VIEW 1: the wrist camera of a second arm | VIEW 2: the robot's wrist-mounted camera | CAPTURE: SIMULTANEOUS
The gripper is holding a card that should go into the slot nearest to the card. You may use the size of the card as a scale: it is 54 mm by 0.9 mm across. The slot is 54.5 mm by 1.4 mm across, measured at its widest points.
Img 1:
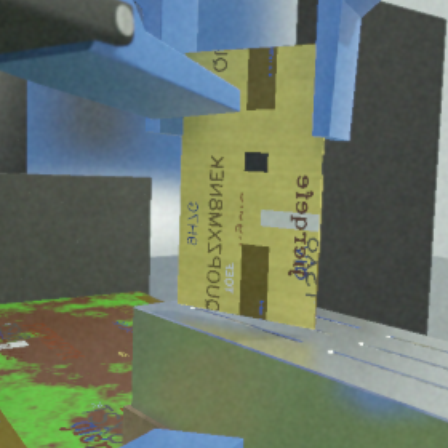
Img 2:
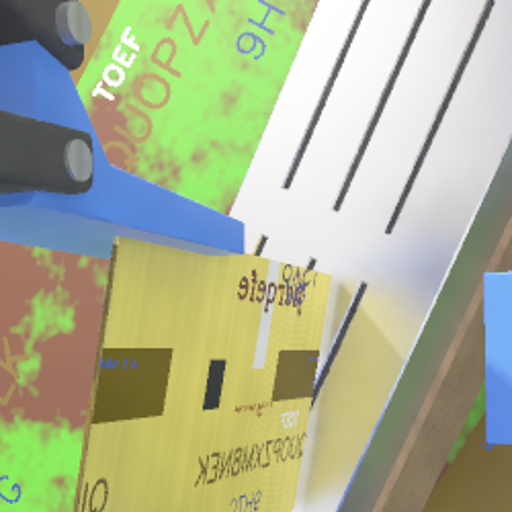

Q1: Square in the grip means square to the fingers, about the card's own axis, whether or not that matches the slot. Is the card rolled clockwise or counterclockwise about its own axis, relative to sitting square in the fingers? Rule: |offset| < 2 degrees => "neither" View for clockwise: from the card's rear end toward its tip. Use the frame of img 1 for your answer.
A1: Clockwise
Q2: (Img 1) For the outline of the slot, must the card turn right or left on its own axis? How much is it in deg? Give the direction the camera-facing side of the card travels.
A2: Left, 16 degrees
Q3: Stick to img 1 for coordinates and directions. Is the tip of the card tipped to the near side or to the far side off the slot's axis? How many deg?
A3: 0 degrees
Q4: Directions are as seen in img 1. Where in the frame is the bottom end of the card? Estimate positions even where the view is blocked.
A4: (241, 315)
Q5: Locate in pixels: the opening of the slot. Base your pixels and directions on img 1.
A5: (241, 322)
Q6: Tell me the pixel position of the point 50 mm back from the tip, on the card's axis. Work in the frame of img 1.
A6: (247, 162)
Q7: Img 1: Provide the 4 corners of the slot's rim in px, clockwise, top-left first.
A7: (193, 307), (196, 307), (300, 340), (296, 341)
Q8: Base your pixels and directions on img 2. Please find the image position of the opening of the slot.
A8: (315, 392)
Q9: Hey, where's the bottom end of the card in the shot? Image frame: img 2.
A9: (311, 392)
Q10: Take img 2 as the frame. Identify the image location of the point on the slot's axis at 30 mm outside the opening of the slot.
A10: (261, 398)
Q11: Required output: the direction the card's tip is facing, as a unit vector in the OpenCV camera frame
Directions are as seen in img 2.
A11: [0.35, 0.02, 0.94]
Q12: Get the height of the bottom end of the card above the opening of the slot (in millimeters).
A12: 2.4 mm
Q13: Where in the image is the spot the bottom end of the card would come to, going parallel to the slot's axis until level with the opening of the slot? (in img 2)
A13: (315, 392)
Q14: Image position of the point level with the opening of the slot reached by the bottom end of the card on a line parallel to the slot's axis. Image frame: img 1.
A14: (241, 322)
